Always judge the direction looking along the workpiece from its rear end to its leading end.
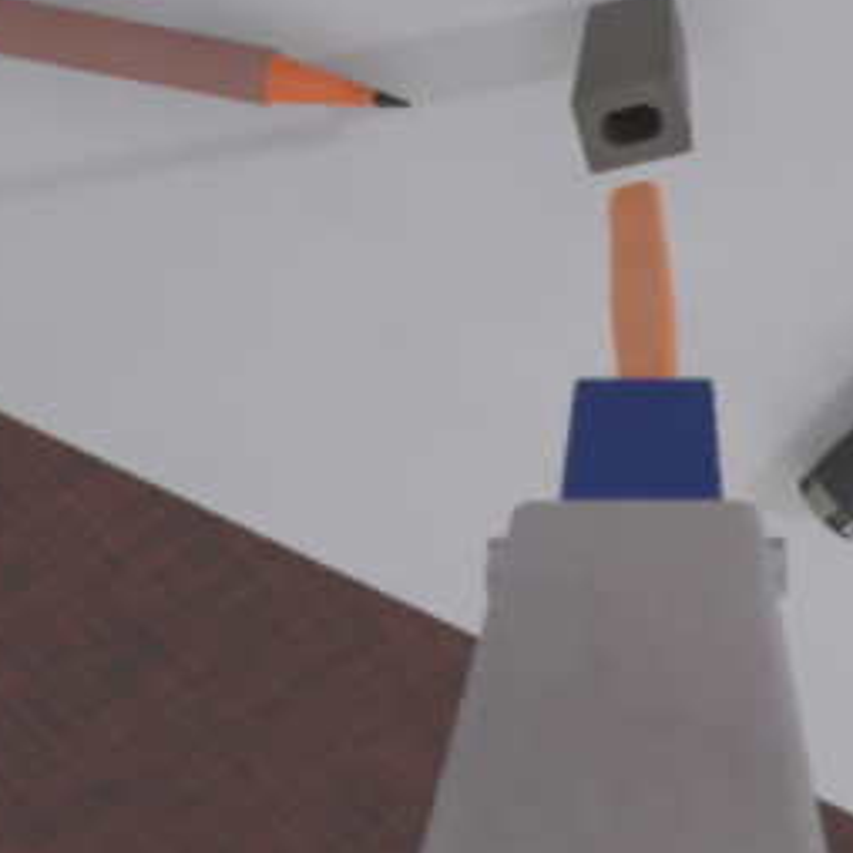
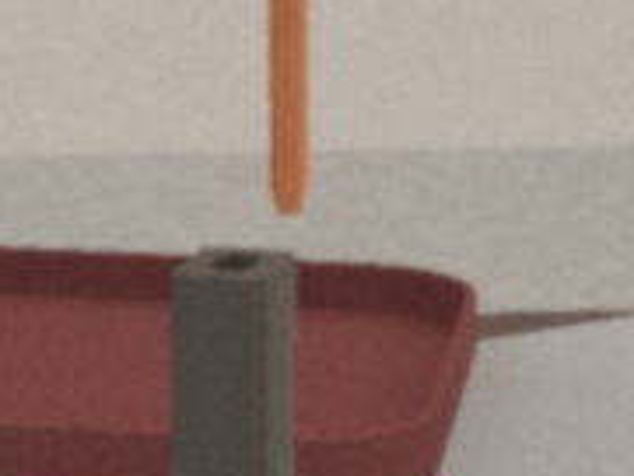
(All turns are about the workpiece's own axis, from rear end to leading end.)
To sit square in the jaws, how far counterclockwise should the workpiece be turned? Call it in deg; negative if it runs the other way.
-14.3
